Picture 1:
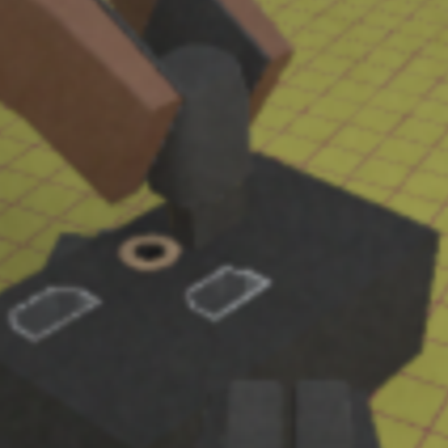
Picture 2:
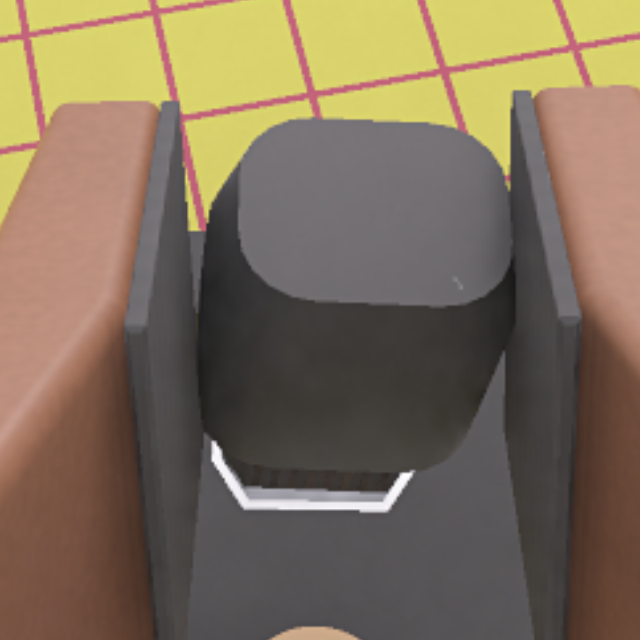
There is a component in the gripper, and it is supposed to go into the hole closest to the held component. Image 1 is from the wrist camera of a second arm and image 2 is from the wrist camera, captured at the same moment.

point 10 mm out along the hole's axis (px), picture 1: [222, 244]
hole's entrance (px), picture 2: [315, 449]
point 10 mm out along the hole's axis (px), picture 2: [317, 391]

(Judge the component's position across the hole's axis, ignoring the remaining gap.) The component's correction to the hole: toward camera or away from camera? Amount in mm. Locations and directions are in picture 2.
Away from camera, 4.3 mm.

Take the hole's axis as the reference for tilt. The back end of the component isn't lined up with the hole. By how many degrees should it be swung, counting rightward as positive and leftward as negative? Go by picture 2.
-5°

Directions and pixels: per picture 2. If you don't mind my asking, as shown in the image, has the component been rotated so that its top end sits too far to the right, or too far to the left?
Its top end sits 5° too far to the right.
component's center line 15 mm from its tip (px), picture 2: [341, 334]
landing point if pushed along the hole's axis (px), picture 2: [312, 503]
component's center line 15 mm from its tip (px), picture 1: [197, 151]
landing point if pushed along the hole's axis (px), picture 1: [207, 281]
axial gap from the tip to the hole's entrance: 12.1 mm
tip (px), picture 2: [315, 435]
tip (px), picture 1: [205, 225]
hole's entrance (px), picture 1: [223, 290]
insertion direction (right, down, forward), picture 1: [-0.03, 0.72, 0.70]

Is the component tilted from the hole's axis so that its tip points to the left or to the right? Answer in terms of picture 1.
right

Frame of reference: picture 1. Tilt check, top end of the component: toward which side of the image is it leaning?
Left

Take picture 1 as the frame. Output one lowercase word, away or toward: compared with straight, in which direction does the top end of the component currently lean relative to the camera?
toward

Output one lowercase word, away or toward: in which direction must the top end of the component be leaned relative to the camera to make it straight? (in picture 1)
away
